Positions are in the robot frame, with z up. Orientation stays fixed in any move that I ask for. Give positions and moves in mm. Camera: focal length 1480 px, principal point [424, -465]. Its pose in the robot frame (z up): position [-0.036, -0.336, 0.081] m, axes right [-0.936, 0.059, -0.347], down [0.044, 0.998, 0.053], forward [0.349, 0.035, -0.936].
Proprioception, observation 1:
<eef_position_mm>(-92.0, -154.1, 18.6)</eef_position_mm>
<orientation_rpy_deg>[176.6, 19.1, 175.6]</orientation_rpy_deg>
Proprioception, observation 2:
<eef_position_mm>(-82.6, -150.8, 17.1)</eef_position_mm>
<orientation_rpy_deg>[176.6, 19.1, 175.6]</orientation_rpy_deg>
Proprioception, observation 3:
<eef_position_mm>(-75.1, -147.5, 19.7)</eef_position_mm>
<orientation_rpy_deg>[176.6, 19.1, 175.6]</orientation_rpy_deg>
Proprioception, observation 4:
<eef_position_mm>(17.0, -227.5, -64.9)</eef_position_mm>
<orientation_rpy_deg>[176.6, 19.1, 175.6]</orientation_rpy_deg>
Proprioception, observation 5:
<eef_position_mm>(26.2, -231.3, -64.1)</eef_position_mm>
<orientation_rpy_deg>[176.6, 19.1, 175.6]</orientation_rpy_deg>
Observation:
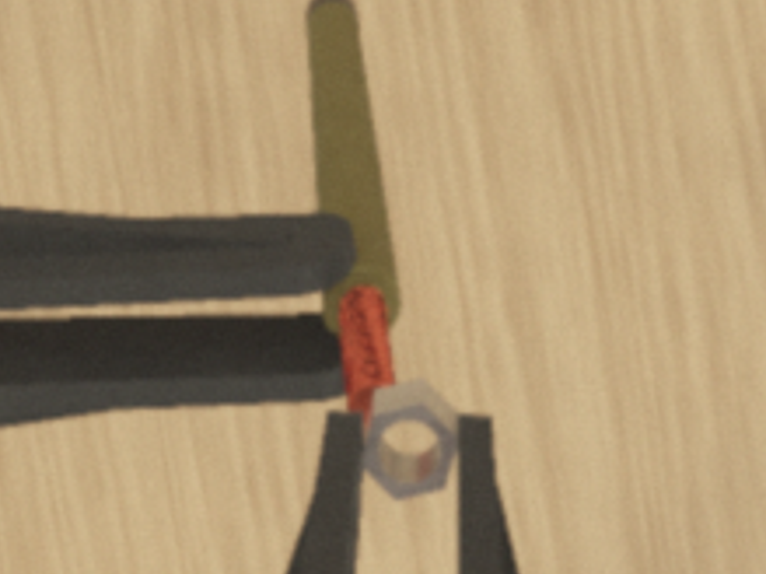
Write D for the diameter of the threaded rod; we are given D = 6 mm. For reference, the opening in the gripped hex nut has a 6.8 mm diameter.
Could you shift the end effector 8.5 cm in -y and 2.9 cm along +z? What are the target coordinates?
(26.2, -316.3, -35.1)

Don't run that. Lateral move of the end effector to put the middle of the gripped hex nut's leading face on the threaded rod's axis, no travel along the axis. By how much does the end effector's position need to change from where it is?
(3.6, -0.5, 1.8)
